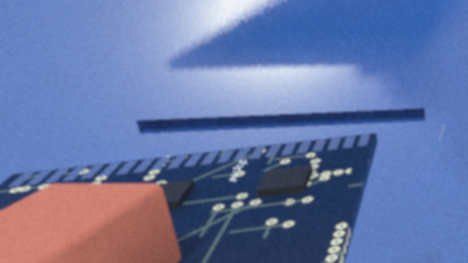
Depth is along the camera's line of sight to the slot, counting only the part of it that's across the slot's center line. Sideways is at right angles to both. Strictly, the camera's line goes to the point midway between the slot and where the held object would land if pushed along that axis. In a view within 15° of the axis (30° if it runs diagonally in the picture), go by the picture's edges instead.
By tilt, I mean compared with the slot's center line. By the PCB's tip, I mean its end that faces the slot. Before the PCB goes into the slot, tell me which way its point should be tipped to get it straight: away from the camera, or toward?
Toward
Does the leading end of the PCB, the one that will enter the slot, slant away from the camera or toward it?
away
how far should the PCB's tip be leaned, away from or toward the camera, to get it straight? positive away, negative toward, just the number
-5°
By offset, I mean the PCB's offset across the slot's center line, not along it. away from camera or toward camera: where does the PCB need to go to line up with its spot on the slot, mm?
away from camera, 1 mm
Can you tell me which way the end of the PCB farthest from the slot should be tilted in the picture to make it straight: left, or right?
Left
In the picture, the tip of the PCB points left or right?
left
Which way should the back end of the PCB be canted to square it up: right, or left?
It should be canted left.
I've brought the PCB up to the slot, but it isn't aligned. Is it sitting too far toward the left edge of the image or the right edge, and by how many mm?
The left edge, 5 mm
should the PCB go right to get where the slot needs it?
yes
